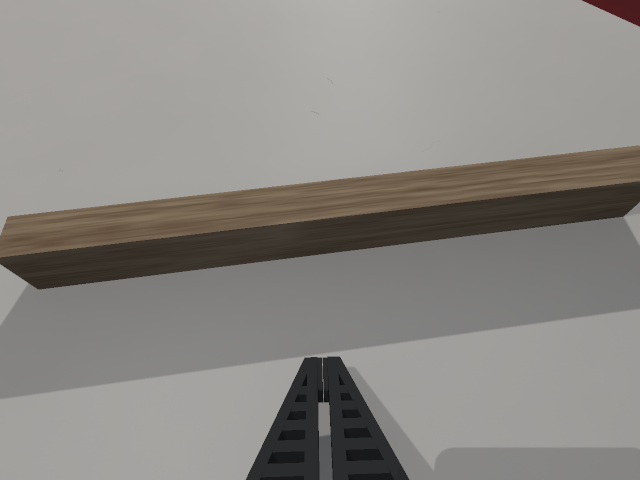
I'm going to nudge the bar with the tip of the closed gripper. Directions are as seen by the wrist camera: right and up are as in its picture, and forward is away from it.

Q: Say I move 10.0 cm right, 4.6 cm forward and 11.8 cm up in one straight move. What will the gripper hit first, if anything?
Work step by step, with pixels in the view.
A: Path of the gripper's tip: (322, 363) to (534, 80)
Height above the table: 1.4 cm to 3.8 cm
After 7.5 cm, a finger hits the bar at (422, 206).
Answer: The bar

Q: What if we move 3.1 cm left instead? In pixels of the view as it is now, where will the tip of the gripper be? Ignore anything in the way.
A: (234, 363)

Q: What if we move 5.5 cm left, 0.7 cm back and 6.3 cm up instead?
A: (158, 180)

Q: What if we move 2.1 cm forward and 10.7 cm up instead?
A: (322, 80)
